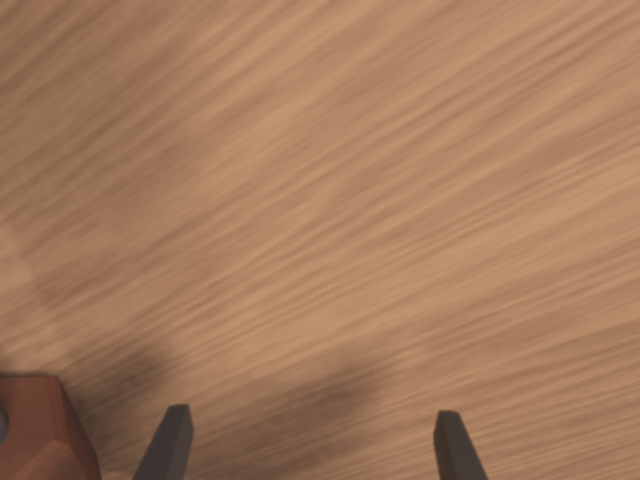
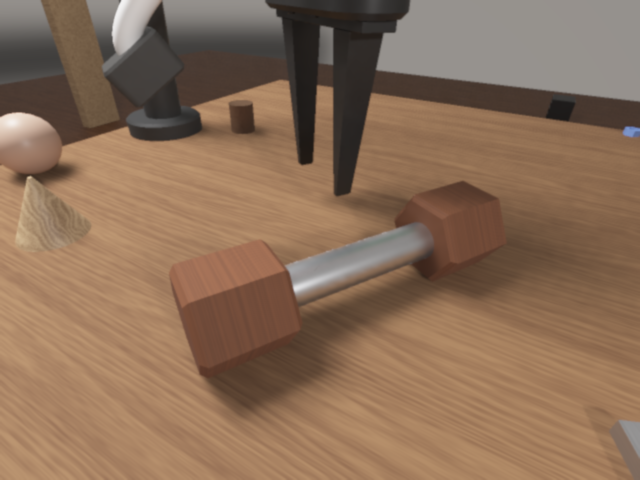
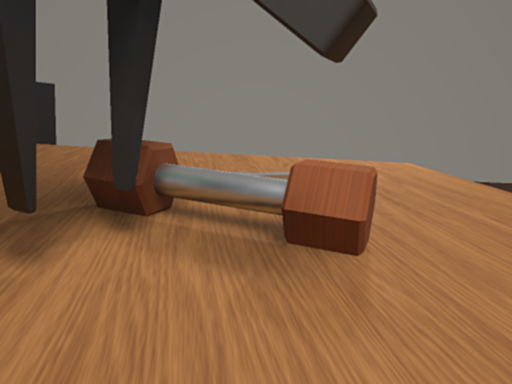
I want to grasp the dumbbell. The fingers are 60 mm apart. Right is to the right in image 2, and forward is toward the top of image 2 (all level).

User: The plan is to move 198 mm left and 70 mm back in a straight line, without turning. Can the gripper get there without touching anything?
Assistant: No.
